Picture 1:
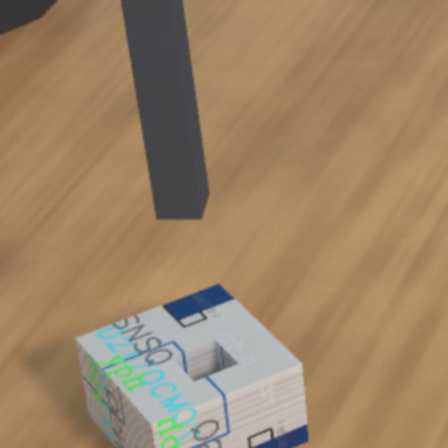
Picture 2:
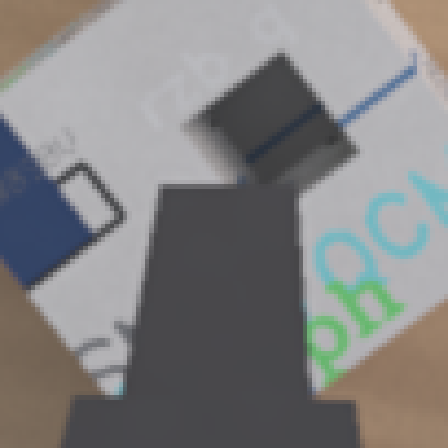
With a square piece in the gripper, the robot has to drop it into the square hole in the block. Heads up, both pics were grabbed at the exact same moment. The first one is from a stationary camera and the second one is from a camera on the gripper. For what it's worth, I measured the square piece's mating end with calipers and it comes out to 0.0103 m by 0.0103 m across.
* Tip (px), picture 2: (228, 252)
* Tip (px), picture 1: (183, 206)

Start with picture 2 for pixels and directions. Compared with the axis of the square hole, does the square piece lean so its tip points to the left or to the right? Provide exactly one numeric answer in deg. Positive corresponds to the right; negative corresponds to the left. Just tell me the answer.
-2.1

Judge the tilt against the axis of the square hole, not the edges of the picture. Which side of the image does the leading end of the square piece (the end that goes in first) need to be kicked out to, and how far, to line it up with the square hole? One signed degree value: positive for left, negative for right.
-2.1°
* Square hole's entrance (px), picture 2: (270, 139)
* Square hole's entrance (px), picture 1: (204, 360)
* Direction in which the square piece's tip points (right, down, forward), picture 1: [0.07, 0.77, 0.64]

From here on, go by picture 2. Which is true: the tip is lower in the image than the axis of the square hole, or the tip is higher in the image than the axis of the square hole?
Lower

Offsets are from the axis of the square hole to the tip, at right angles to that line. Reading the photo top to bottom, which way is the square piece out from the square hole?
Toward the bottom
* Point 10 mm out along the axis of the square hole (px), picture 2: (266, 160)
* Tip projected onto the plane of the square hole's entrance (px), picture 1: (202, 356)
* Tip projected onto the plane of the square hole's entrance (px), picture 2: (250, 148)
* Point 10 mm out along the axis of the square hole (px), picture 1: (200, 325)

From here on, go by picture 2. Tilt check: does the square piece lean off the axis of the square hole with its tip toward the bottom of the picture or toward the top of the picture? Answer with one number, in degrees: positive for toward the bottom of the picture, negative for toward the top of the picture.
-0.5
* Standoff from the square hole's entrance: 41.4 mm
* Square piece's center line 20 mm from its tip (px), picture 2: (224, 322)
